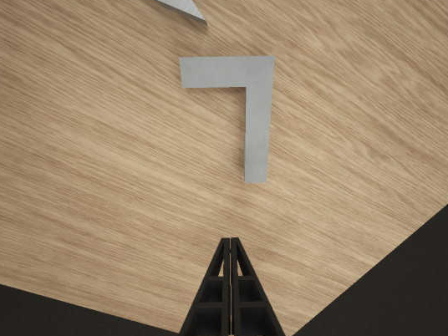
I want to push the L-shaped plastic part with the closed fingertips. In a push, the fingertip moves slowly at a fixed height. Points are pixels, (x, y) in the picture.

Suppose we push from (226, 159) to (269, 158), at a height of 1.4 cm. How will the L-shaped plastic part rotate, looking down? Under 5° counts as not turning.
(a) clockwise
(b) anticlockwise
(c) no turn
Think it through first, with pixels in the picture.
In the picture, it goes mostly right.
The center of mass is at (244, 109).
The push's line passes below the center of mass.
Pushing right, below the center of mass, turns it counterclockwise.
Answer: b
